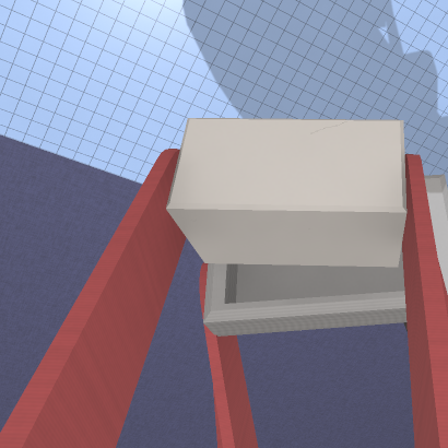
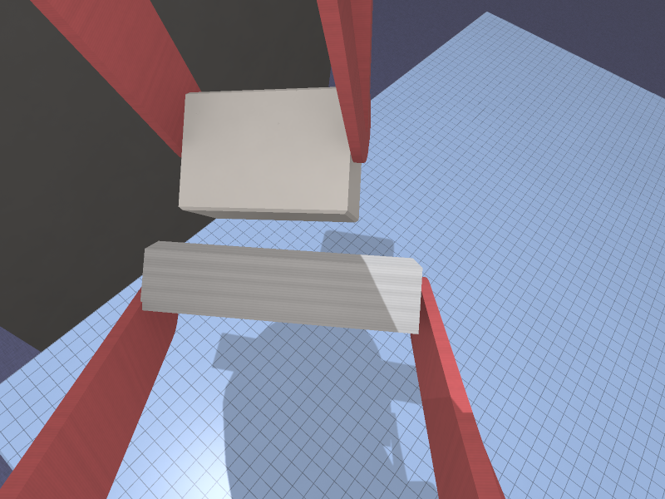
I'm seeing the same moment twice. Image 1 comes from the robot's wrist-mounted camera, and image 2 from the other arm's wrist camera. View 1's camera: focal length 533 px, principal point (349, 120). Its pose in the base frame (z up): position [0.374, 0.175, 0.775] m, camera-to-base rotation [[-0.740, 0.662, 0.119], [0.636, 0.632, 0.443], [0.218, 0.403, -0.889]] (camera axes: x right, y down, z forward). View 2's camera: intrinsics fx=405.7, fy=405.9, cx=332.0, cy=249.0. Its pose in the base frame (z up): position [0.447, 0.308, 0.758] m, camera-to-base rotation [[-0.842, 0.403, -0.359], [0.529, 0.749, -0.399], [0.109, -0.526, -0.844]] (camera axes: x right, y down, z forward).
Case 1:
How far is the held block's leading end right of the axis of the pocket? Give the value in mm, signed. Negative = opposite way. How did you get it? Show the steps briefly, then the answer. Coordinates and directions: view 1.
Leading end at (304, 224), pocket at (329, 242)
Gap along the axis ≈ 9.6 mm
Pushed straight in, it lands at (307, 239)
Its miss has a component of 21.4 px left
Scale that way ≈ 3.73 px/mm
Offset = 21.4 / 3.73 = 5.7 mm
Final answer: -5.7
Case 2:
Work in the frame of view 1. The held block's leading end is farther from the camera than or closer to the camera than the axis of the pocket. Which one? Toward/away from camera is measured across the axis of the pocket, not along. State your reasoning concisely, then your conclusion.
View 1: leading end at (304, 224), pocket at (329, 242)
View 2: leading end at (273, 216), pocket at (289, 251)
Let g be the gap along the axis, d the offset away from view 1's camera, and s the offset to the right in view 1
s ≈ -5.7 mm
In view 1 it looks 4.8 mm out along the axis: 0.37 g + 0.93 d + 0.05 s = 4.8
In view 2 it looks 9.6 mm out along the axis: 1.0 g - 0.02 d = 9.6
Solving: g = 9.6 mm, d = 1.6 mm
Final answer: farther
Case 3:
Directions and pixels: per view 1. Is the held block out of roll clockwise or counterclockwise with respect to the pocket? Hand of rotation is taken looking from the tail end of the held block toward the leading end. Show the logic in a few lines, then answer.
Across its leading end, its midline runs from (216, 223) to (393, 226)
Matched to the pocket, that would run from (215, 231) to (393, 218)
So it's rolled about 6° clockwise
Final answer: clockwise
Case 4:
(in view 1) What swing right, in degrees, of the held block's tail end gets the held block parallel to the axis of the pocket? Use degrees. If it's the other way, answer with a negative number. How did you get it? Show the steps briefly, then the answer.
Leading end at (304, 224)
30 mm back along its center line: (291, 167)
If it were straight, that would be at (294, 167)
The difference has a component of 3.0 px left
At about 4.83 px/mm, that's 3.0 / 4.83 = 0.6 mm
Its tail end leans asin(0.6 / 30) = 1° that way, so its leading end points right
Final answer: 1
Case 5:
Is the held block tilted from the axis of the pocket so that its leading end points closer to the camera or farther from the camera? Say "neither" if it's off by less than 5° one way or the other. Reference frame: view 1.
neither
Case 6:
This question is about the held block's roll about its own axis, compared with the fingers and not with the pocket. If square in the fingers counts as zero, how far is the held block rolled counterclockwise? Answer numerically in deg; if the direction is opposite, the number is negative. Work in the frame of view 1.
0
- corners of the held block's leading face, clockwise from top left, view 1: (222, 188), (392, 191), (394, 264), (209, 261)
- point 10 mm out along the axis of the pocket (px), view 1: (327, 227)
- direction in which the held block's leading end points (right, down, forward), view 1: [0.02, 0.56, 0.83]
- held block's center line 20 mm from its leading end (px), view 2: (276, 147)
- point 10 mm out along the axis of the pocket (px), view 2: (292, 215)
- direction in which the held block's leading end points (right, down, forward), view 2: [-0.05, 1.00, -0.03]
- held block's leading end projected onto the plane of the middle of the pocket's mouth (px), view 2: (270, 249)
